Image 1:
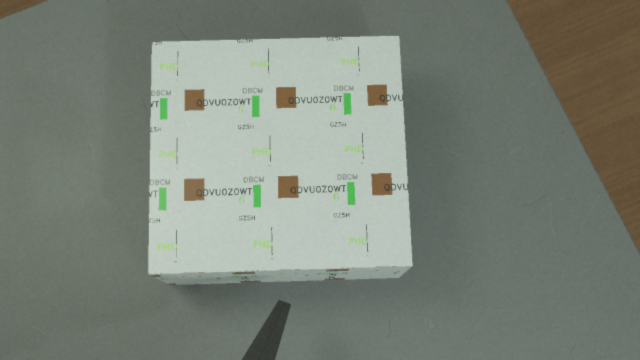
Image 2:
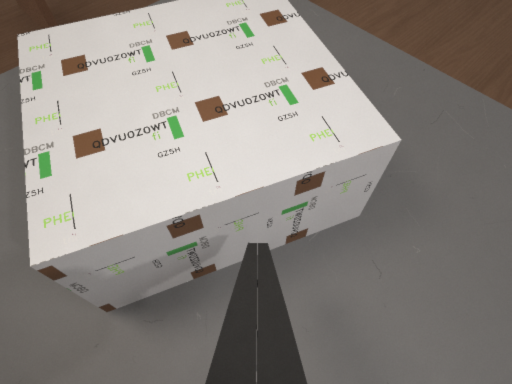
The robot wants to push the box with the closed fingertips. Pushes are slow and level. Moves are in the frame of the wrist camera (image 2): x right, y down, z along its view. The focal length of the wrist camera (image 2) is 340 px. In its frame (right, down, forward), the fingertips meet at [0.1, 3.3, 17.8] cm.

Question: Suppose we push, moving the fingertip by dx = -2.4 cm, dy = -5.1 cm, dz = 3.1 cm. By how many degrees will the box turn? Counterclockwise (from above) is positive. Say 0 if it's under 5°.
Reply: 0

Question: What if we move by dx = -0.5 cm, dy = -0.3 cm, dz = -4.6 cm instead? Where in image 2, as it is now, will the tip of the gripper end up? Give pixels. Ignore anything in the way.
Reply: [246, 268]

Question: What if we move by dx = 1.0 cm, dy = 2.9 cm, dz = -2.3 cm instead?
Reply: [280, 328]

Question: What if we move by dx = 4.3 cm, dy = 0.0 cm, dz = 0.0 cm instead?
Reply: [340, 255]

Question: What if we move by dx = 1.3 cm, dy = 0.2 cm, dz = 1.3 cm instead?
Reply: [281, 254]

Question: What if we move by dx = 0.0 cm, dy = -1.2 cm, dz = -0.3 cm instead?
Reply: [257, 233]

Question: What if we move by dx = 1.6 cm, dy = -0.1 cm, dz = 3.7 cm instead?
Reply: [283, 242]

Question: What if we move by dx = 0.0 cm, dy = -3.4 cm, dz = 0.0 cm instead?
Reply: [258, 189]
